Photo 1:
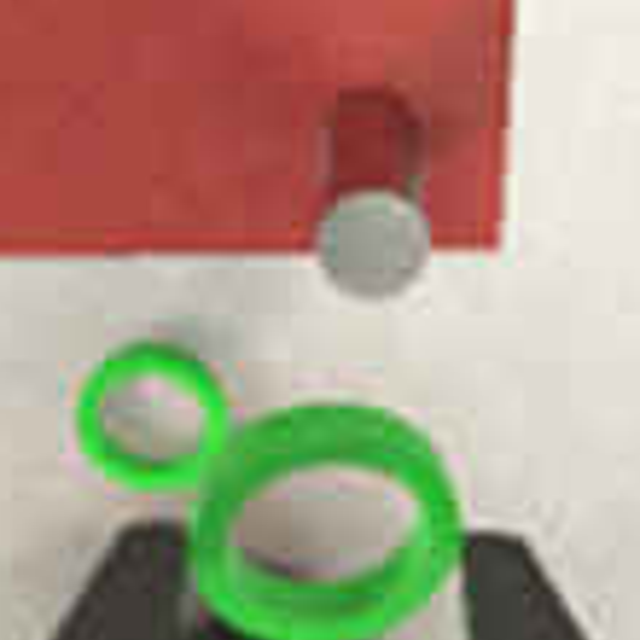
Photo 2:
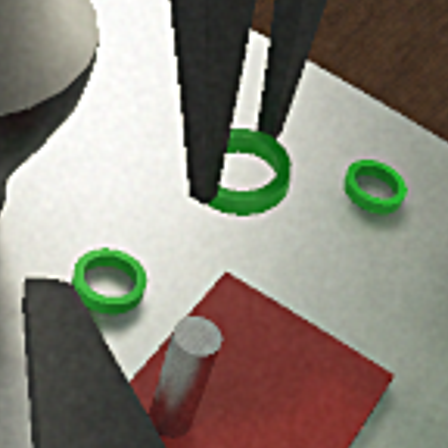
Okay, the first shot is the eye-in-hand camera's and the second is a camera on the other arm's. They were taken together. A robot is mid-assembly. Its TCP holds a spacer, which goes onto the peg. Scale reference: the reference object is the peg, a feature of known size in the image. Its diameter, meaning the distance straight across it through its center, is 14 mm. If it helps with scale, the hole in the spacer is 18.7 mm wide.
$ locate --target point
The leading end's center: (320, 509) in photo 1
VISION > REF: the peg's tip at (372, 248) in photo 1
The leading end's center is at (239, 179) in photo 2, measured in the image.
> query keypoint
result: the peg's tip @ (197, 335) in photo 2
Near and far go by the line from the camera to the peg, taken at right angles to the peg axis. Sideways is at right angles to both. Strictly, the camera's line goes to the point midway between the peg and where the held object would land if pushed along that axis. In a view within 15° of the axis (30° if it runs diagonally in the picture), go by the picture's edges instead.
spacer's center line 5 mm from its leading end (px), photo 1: (326, 544)
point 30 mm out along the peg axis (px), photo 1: (374, 361)
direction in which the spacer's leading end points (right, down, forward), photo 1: [-0.10, -0.70, 0.71]
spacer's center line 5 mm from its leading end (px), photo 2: (240, 164)
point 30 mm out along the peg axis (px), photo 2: (221, 262)
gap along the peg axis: 53.9 mm
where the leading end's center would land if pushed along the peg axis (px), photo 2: (196, 318)
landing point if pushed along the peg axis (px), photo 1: (330, 275)
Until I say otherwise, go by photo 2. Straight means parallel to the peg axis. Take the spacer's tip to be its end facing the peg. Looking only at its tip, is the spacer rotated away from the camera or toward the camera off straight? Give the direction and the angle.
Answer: Away from the camera, 5°
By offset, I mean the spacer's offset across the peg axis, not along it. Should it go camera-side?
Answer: Yes.
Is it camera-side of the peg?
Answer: No.
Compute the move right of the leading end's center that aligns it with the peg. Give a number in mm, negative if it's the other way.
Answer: 1.7
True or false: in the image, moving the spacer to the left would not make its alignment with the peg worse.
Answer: False
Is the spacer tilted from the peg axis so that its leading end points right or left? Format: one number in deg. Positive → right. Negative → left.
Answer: 9
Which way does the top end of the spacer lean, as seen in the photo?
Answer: Left
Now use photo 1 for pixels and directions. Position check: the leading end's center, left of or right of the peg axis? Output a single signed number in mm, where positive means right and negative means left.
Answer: -5.1
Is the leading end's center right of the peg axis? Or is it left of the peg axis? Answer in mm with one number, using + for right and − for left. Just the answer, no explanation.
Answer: -5.1
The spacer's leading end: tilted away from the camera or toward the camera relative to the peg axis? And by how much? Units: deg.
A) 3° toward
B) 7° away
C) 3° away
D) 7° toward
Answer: D
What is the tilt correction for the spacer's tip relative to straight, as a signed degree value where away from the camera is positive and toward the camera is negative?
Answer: +7°
